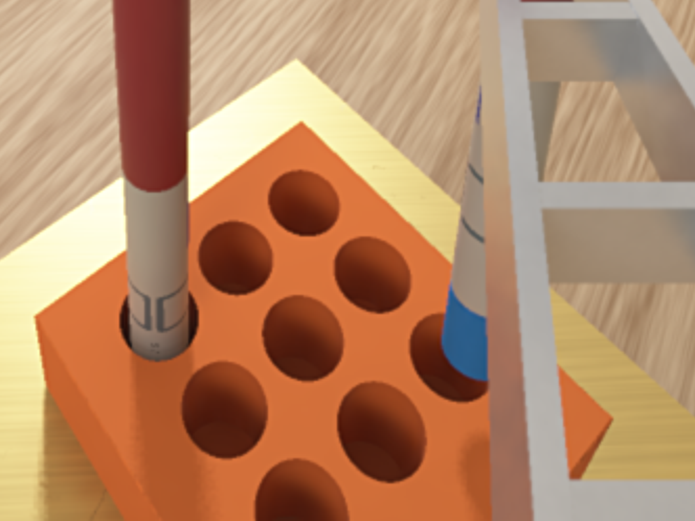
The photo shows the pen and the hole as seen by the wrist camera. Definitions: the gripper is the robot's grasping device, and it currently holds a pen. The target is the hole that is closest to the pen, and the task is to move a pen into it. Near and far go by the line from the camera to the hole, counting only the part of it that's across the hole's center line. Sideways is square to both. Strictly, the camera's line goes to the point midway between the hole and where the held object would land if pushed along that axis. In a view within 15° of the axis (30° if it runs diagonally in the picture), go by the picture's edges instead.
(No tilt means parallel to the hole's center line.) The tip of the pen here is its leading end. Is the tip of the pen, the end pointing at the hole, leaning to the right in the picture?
Yes
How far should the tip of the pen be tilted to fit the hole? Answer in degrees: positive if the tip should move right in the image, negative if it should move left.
-6°
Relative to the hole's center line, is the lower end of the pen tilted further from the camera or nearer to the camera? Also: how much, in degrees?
Nearer, 9°
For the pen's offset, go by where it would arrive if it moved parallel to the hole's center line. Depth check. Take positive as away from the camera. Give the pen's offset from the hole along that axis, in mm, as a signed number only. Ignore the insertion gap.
-4.4
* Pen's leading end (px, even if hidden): x=474, y=352
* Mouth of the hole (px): x=451, y=356
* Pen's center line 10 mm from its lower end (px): x=482, y=306
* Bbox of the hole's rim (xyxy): [409, 313, 494, 402]
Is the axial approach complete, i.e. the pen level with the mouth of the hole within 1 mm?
No
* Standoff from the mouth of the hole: 0.0125 m
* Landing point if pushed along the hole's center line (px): x=461, y=391
